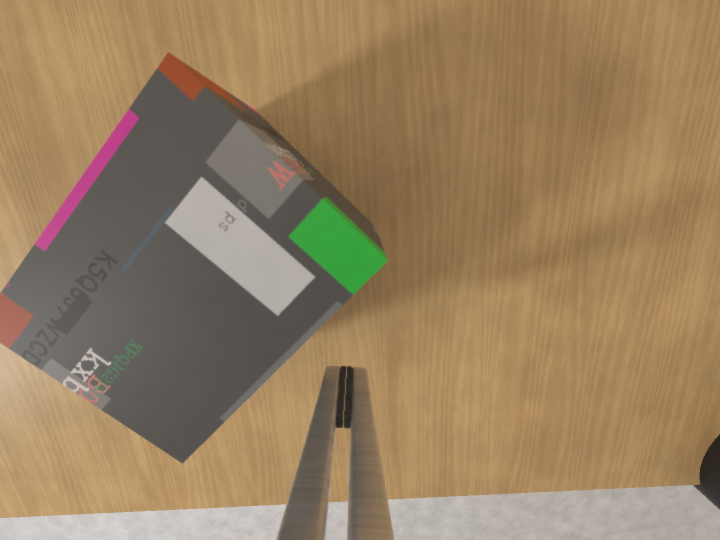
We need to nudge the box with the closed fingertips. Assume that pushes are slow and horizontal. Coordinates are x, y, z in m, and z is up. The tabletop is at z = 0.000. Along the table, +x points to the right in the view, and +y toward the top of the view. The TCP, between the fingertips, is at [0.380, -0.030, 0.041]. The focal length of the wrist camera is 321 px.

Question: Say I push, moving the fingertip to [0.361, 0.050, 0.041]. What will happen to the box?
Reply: It slides, and turns counterclockwise by about 40° (seen from above).

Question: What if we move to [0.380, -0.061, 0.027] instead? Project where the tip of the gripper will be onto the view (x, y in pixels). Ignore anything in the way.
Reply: [348, 410]

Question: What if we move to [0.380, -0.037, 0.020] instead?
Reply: [348, 358]

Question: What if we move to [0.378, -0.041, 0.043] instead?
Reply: [342, 397]

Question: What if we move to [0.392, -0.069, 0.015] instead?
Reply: [371, 405]
